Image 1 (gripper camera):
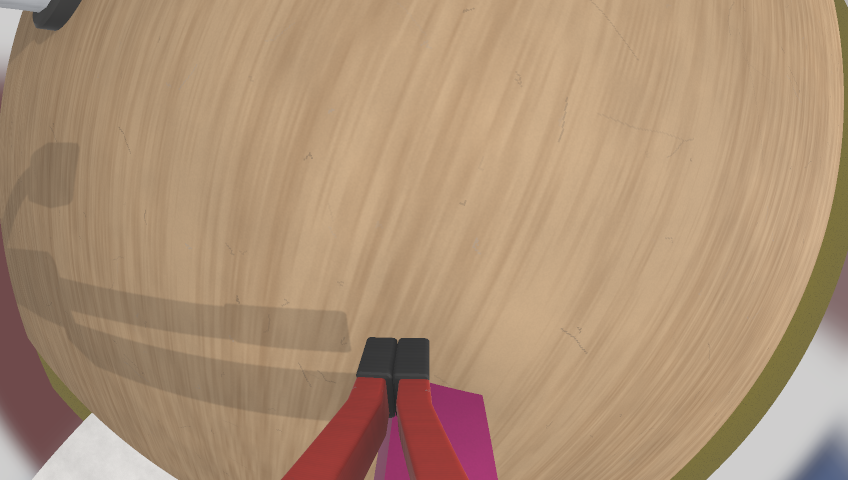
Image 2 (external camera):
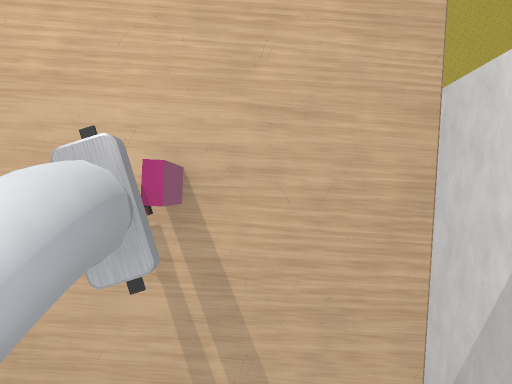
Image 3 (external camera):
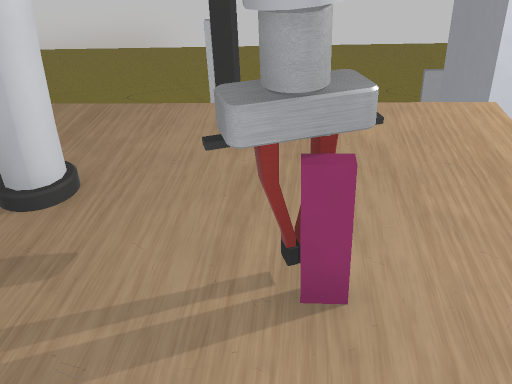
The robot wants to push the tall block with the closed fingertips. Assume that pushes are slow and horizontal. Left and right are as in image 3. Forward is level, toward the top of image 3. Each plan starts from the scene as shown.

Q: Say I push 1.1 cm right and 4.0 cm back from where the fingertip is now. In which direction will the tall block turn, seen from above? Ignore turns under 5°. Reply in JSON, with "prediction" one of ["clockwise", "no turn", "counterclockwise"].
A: {"prediction": "counterclockwise"}

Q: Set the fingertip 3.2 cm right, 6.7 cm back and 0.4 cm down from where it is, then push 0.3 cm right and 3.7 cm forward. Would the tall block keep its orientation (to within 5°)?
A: No

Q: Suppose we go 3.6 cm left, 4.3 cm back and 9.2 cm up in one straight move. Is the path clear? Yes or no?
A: No

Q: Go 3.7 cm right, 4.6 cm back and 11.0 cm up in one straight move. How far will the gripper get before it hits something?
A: About 2.5 cm
